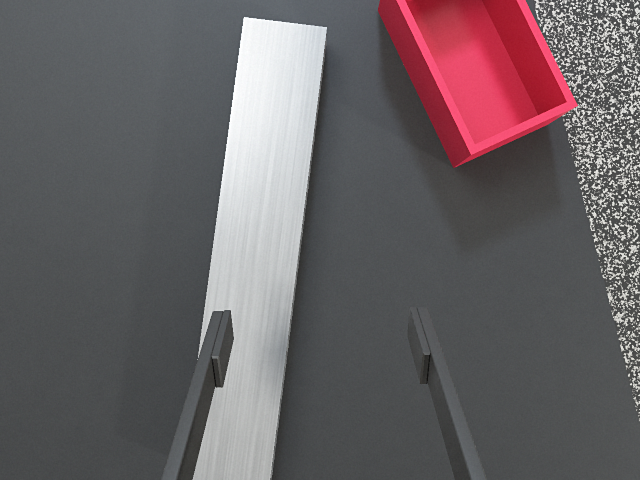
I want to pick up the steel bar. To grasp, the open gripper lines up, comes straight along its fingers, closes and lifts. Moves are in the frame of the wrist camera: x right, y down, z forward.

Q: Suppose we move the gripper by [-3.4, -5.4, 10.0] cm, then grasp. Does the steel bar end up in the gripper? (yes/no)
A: no

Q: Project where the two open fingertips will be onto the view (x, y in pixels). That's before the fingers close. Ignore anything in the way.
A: [198, 185] and [307, 183]

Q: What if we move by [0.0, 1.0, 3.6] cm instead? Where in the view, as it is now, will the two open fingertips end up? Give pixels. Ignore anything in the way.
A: [248, 334] and [391, 331]

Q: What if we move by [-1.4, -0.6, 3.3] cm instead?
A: [209, 293] and [355, 291]

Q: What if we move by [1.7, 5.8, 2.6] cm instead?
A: [292, 471] and [443, 469]

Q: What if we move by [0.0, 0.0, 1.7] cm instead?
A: [241, 316] and [400, 313]

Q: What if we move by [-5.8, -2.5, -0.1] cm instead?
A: [46, 243] and [223, 240]

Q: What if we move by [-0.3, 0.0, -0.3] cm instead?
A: [219, 325] and [398, 322]

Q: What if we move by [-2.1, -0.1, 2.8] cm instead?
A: [188, 308] and [338, 305]

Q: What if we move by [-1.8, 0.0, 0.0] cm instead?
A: [174, 323] and [349, 320]
